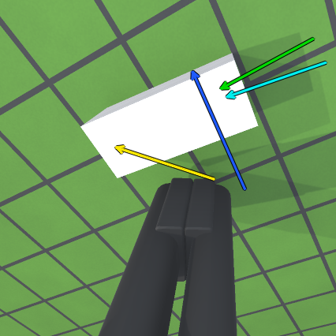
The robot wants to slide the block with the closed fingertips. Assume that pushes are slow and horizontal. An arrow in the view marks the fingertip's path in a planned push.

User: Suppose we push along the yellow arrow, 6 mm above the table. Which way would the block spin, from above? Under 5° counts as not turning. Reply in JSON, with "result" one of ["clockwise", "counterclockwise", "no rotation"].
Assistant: {"result": "clockwise"}
